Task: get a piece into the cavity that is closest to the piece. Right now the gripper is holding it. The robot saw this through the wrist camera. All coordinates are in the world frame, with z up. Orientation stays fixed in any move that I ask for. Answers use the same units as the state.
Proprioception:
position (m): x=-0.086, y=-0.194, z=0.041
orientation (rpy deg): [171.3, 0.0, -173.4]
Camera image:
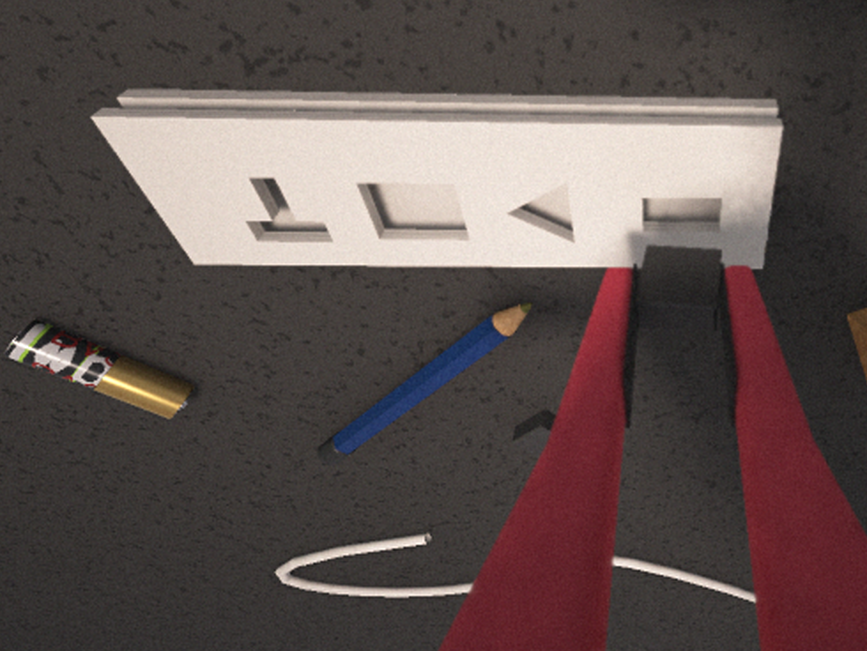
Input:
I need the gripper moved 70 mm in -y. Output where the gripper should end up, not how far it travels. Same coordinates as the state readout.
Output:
x=-0.086, y=-0.264, z=0.041

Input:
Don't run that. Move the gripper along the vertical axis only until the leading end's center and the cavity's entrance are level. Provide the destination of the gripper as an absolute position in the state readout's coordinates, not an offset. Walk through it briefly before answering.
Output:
Now at x=-0.086, y=-0.194, z=0.041
Move by x=0.000, y=0.000, z=-0.016
x: -0.086 + 0.000 = -0.086
y: -0.194 + 0.000 = -0.194
z: 0.041 - 0.016 = 0.025
So: x=-0.086, y=-0.194, z=0.025
